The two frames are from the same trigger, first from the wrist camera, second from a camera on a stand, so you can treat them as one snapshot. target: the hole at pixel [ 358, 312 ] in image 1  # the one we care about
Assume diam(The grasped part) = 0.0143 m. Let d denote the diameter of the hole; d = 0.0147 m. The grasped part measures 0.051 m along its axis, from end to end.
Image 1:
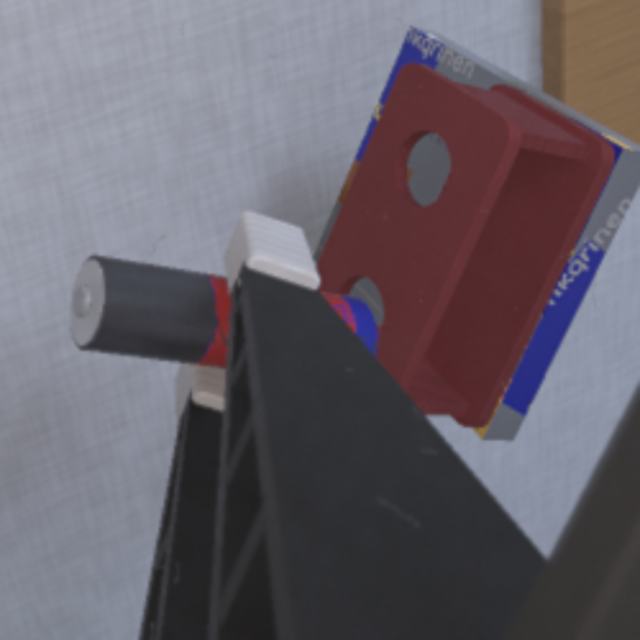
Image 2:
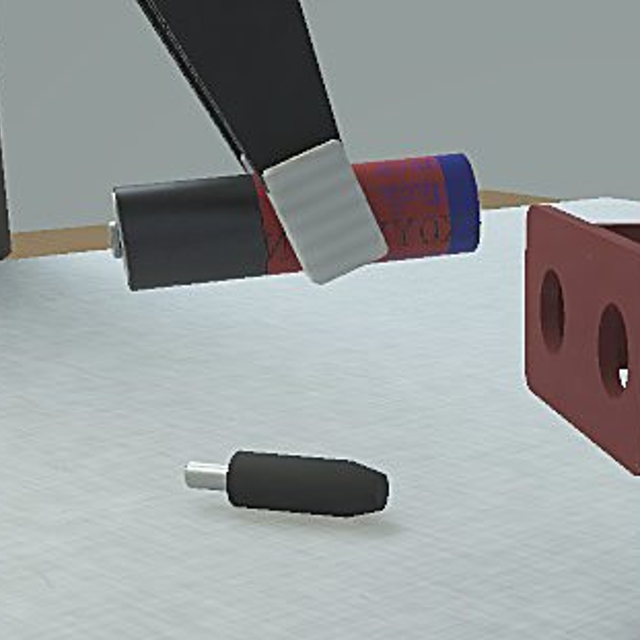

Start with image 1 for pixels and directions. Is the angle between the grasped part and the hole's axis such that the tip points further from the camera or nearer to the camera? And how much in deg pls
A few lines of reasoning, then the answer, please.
If it were straight, the grasped part would be seen about 49° from end-on
It's seen about 54° from end-on
Its tail end leans 54 - 49 = 5° further from the camera, so its tip points nearer to the camera
Answer: Nearer, 5°
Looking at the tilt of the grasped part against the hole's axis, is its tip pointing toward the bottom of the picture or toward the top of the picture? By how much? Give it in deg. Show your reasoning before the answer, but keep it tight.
Tip at (353, 340)
50 mm back along its center line: (86, 301)
If it were straight, that would be at (94, 319)
The difference has a component of 16.5 px toward the top of the picture
At about 6.87 px/mm, that's 16.5 / 6.87 = 2.4 mm
Its tail end leans asin(2.4 / 50) = 3° that way, so its tip points toward the bottom of the picture
Answer: Down, 3°
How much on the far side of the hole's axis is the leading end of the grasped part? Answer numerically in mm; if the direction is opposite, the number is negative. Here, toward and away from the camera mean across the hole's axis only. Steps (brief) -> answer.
Image 1: tip at (353, 340), hole at (358, 312)
Image 2: tip at (469, 202), hole at (612, 351)
Let g be the gap along the axis, d the offset away from image 1's camera, and s the offset downward in image 1
s ≈ 5.0 mm
In image 1 it looks 0.7 mm out along the axis: 0.75 g + 0.66 d - 0.01 s = 0.7
In image 2 it looks -22.5 mm across the axis (down is positive): 0.94 d - 0.35 s = -22.5
Solving: g = 20.4 mm, d = -22.1 mm
Answer: -22.1
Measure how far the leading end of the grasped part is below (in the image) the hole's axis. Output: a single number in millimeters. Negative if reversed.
5.0
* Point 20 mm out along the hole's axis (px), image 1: (277, 304)
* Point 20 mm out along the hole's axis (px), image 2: (483, 356)
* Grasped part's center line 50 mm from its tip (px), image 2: (120, 239)
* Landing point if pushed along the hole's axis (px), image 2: (600, 201)
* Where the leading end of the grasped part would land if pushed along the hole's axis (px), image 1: (440, 348)
